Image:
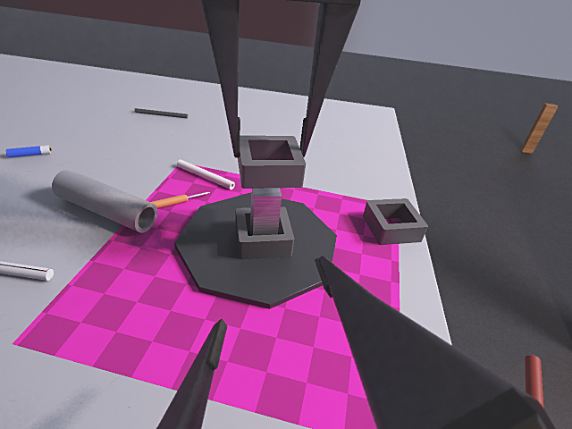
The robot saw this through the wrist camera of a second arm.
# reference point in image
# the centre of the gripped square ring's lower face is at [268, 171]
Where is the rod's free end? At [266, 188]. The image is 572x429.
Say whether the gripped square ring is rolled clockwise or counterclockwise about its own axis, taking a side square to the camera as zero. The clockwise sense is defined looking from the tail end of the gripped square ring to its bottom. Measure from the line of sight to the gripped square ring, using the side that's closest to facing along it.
counterclockwise
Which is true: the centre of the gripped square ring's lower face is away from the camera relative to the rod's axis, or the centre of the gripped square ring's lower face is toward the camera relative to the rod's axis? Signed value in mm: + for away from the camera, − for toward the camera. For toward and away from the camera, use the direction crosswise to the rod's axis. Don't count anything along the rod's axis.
0
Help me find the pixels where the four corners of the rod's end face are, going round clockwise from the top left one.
[251, 181], [277, 181], [281, 195], [254, 196]
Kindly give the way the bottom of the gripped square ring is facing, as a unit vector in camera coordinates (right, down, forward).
[-0.09, 0.79, 0.61]
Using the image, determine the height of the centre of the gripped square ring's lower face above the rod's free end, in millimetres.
17
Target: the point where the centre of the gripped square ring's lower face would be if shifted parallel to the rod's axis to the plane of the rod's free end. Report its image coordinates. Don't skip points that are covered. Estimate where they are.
[267, 188]
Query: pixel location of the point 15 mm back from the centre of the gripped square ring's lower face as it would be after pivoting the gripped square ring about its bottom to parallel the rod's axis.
[270, 156]
